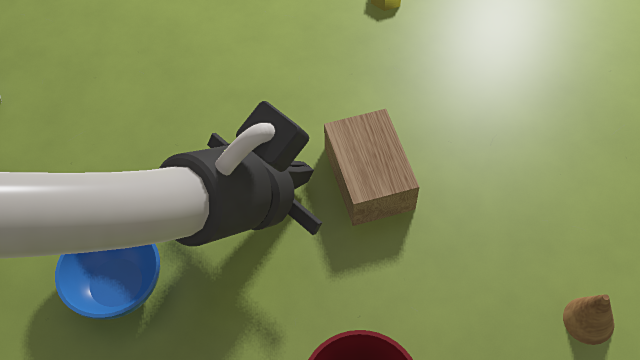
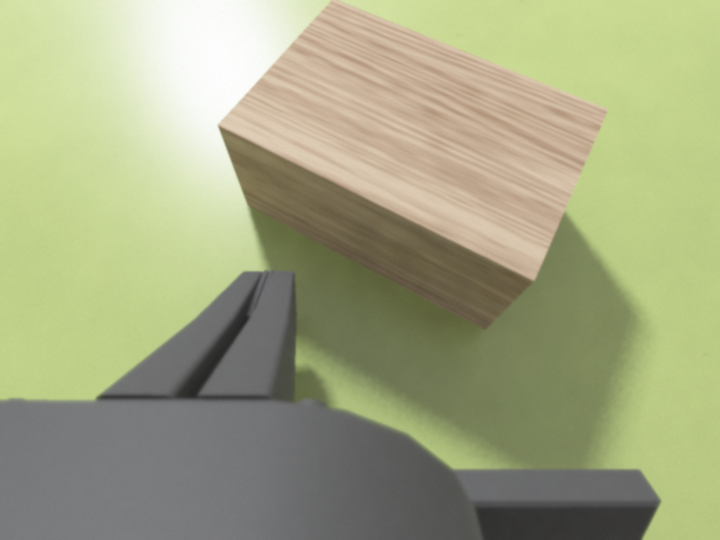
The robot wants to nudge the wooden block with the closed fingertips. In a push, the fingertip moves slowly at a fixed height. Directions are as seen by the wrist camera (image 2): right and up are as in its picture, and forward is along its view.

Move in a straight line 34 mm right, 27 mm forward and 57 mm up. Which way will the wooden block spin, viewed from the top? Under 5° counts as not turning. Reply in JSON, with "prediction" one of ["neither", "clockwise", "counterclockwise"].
{"prediction": "clockwise"}

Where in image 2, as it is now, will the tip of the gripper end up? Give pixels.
(387, 117)

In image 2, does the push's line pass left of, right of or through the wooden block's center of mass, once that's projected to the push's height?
Left of it
